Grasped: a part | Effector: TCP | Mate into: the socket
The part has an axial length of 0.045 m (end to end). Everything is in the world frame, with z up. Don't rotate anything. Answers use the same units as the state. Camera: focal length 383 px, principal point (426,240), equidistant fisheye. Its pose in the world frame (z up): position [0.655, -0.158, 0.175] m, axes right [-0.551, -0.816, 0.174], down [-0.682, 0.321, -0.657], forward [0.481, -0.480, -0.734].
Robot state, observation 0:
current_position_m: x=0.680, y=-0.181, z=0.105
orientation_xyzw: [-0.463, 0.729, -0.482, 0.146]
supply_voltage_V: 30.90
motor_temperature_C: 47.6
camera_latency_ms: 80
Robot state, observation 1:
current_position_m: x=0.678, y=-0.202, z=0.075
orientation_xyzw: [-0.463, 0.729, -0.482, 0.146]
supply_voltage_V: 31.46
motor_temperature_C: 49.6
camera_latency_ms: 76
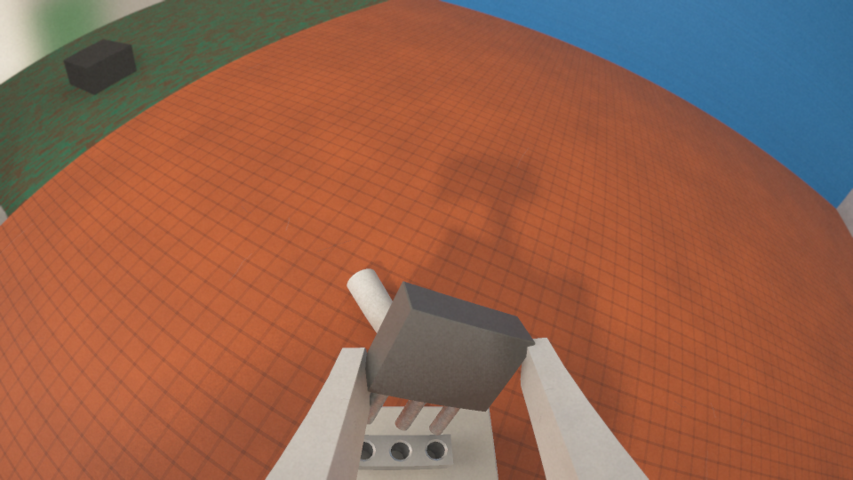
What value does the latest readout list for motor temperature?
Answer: 49.6 C

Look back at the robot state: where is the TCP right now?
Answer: x=0.678, y=-0.202, z=0.075

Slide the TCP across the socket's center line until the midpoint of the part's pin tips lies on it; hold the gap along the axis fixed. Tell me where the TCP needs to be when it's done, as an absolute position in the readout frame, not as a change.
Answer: x=0.672, y=-0.199, z=0.075
